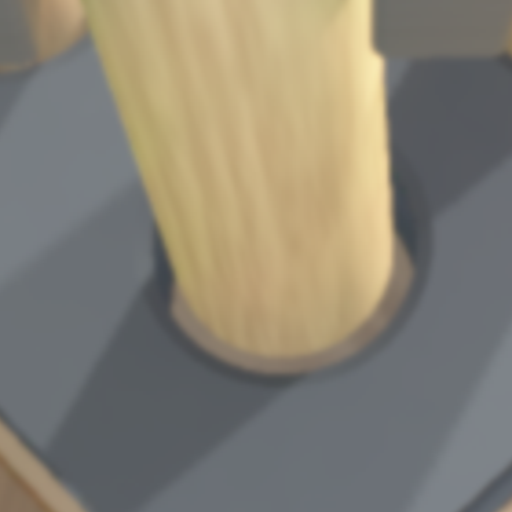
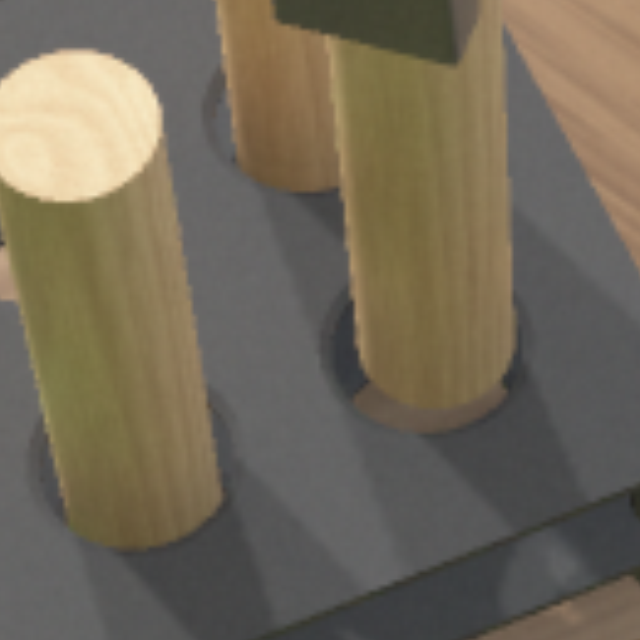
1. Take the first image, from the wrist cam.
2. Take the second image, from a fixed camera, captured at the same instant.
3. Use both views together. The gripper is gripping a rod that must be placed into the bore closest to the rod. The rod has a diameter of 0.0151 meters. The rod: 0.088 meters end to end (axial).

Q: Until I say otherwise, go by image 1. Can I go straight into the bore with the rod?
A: Yes. It's lined up and straight, so push it straight in.
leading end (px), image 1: (283, 250)
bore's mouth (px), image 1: (283, 240)
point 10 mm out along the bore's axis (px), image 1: (276, 202)
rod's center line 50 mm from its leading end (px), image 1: (236, 14)
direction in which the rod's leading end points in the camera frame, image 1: [0.03, 0.15, 0.99]
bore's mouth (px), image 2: (426, 345)
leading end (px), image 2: (436, 341)
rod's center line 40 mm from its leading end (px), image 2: (420, 112)
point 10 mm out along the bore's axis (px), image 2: (422, 291)
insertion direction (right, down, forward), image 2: [0.00, 0.52, 0.85]
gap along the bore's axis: 0.12 cm
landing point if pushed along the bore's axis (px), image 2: (436, 347)
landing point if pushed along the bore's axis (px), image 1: (283, 255)
